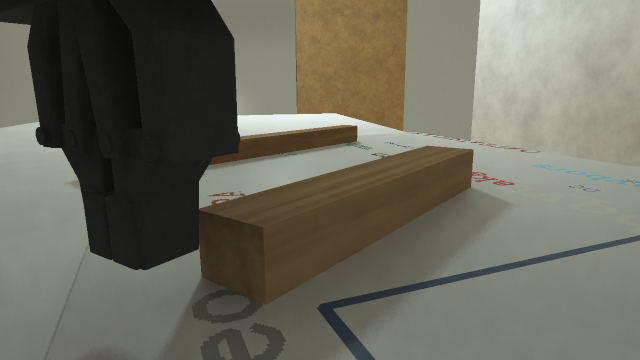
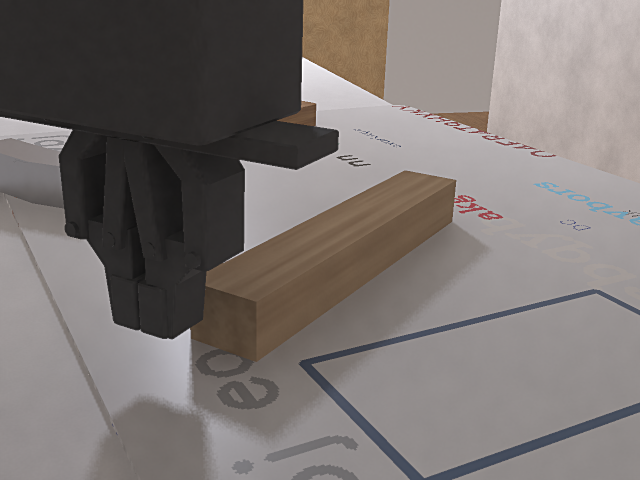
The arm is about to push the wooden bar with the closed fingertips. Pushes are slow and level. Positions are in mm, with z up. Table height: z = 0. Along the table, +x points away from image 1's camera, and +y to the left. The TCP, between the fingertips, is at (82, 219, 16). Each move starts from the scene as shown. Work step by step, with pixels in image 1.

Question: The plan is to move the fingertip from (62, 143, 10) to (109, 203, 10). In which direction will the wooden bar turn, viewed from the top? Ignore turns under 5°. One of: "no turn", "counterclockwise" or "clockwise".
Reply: Center of mass: (377, 194)
Path: (463, 308) to (230, 235)
Looking along the push, its line passes 71 mm left of the center of mass.
Pushing on the left turns it clockwise.
Answer: clockwise

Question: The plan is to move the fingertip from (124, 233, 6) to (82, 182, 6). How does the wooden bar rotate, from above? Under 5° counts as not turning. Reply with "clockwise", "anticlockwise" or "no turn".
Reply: Center of mass: (377, 194)
Path: (157, 231) to (290, 283)
Looking along the push, its line passes 78 mm right of the center of mass.
Pushing on the right turns it counterclockwise.
Answer: anticlockwise

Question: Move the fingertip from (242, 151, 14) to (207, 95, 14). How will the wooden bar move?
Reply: Center of mass: (377, 194)
Path: (356, 156) to (463, 165)
Looking along the push, its line passes 72 mm left of the center of mass.
Pushing on the left turns it clockwise.
Answer: It slides, and turns clockwise by about 20° (seen from above).

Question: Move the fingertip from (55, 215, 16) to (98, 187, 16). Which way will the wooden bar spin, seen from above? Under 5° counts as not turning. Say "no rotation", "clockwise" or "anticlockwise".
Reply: Center of mass: (377, 194)
Path: (111, 302) to (274, 228)
Looking along the push, its line passes 1 mm left of the center of mass.
That leaves almost no lever to turn it.
Answer: no rotation

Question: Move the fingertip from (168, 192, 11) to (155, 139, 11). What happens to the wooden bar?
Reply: Center of mass: (377, 194)
Path: (281, 187) to (401, 193)
Looking along the push, its line passes 2 mm left of the center of mass.
That leaves almost no lever to turn it.
Answer: It slides along with almost no turn.

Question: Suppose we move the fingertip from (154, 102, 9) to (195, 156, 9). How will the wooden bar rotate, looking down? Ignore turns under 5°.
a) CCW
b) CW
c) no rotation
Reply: Center of mass: (377, 194)
Path: (486, 198) to (354, 179)
Looking along the push, its line passes 27 mm right of the center of mass.
Pushing on the right turns it counterclockwise.
Answer: a

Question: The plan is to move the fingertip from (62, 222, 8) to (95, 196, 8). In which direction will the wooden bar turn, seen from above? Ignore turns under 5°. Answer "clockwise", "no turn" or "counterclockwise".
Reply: Center of mass: (377, 194)
Path: (98, 319) to (246, 256)
The line of the push goes through the center of mass.
That leaves almost no lever to turn it.
Answer: no turn
